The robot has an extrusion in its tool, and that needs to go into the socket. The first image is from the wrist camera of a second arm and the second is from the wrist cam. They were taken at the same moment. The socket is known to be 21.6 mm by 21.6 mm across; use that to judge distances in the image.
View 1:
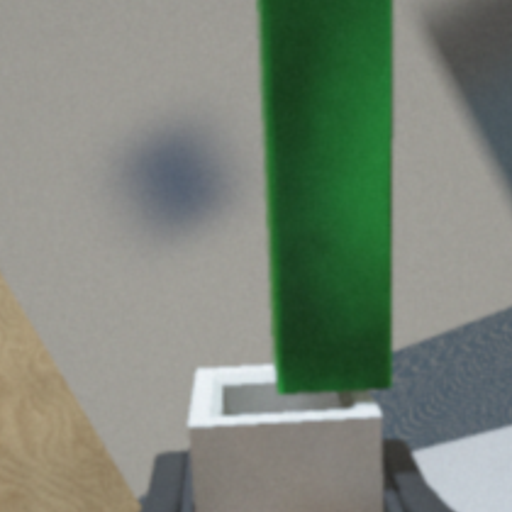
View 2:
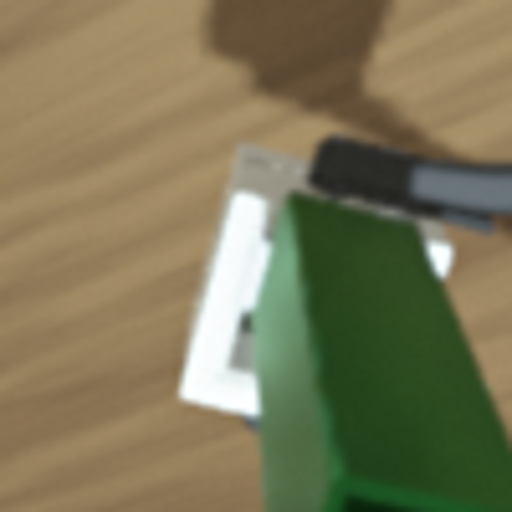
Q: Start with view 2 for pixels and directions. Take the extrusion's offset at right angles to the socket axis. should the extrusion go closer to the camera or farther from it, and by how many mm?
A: farther from the camera, 8.3 mm

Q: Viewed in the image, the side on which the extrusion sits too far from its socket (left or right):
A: Right

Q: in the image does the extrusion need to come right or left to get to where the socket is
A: left

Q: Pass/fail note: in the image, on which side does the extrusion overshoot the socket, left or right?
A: Right
